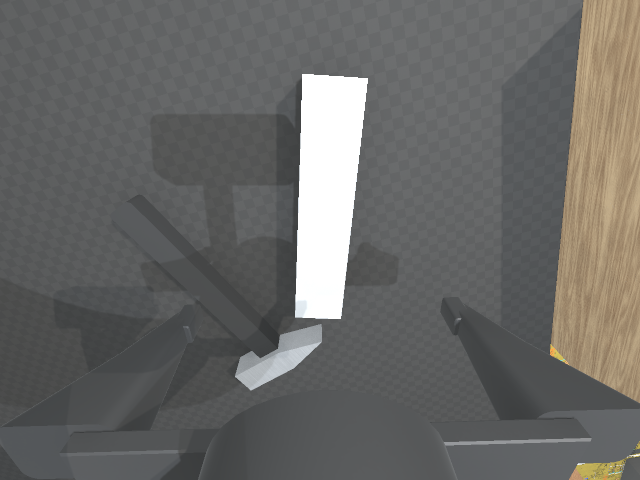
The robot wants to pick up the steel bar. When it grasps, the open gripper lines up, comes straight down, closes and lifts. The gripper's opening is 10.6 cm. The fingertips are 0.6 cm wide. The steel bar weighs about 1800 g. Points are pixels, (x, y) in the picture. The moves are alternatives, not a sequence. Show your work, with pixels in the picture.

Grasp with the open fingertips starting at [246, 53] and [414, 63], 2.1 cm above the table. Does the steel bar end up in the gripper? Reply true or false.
Way in: clear.
Between the pads: nothing. They close 0.7 cm to the side of it.
Answer: false

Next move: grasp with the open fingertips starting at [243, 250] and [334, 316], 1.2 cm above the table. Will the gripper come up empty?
Way in: clear.
The fingers overlap it by 1.9 cm from their tips.
They meet a corner or a slope.
That's too steep for friction to hold.
Answer: Yes
